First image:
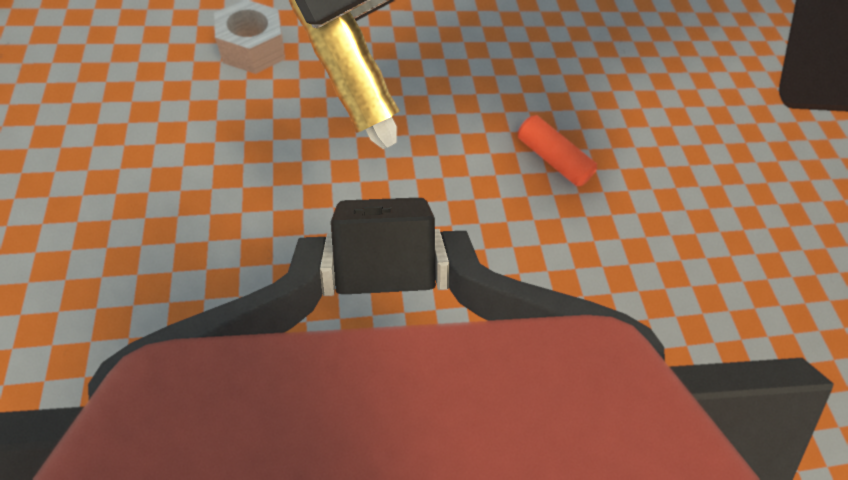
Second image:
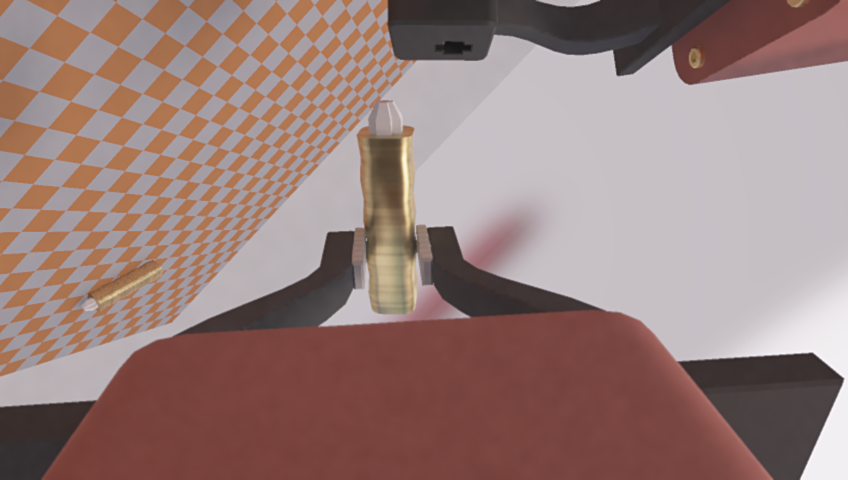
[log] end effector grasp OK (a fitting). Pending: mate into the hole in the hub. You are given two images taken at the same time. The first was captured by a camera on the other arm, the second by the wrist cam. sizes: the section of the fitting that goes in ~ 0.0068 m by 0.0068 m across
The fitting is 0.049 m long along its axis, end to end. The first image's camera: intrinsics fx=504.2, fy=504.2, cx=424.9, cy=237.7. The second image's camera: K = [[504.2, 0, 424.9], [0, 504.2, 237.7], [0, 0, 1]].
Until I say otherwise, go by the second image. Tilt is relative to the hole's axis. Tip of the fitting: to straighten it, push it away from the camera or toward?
Away

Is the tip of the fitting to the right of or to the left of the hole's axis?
Left

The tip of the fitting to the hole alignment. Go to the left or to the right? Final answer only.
Right

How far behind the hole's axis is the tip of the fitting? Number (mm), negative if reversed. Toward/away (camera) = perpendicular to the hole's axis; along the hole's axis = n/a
-4

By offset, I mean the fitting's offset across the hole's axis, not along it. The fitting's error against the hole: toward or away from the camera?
Toward

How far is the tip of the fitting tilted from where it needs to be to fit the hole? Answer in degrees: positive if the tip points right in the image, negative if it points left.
-2°

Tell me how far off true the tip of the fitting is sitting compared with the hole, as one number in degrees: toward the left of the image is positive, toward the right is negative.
2°

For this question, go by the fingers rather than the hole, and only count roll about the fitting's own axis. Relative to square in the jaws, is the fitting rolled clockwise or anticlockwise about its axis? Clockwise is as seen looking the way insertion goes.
Anticlockwise
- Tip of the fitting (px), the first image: [389, 145]
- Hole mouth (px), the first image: [372, 210]
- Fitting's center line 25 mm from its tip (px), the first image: [338, 44]
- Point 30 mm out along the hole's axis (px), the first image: [365, 65]
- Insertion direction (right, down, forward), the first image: [0.02, 0.96, 0.28]
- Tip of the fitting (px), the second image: [384, 101]
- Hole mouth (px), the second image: [453, 48]
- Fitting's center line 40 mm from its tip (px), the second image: [392, 270]
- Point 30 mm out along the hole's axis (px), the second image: [451, 188]
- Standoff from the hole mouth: 13 mm
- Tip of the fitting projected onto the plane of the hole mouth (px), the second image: [385, 40]
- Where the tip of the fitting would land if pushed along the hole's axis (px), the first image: [391, 197]

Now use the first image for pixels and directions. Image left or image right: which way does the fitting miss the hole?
Image right
